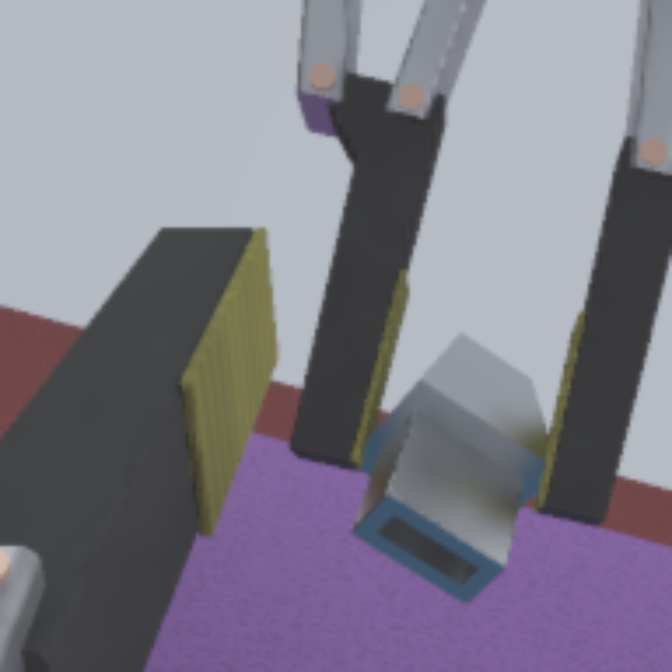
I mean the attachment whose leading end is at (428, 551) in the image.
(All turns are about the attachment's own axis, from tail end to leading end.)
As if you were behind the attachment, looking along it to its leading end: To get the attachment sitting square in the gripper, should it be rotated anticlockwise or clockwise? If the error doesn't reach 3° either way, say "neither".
Clockwise
